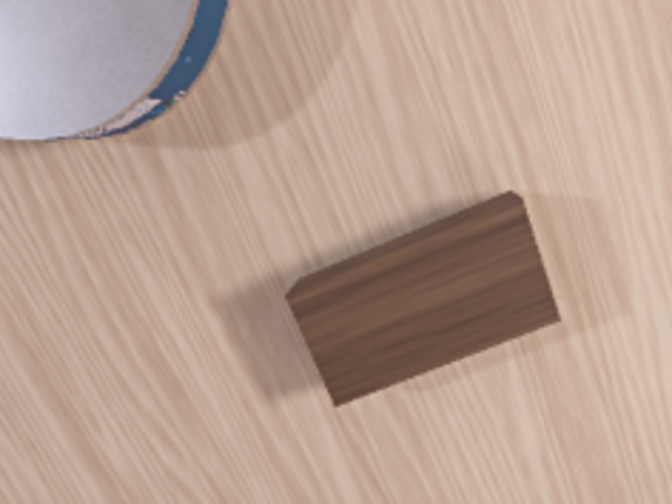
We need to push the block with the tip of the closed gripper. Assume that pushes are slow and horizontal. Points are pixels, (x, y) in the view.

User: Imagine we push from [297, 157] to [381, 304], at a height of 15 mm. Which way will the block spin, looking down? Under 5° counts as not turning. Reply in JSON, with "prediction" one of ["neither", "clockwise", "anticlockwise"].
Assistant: {"prediction": "anticlockwise"}
